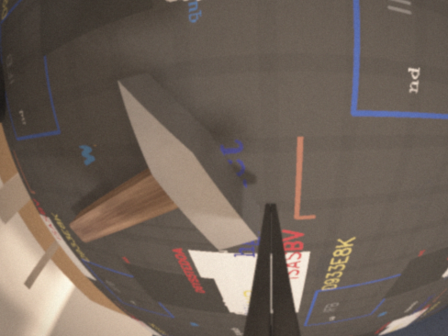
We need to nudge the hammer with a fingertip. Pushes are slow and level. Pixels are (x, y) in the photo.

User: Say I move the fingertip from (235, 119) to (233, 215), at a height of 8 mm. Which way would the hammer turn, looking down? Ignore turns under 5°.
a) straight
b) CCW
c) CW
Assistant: c
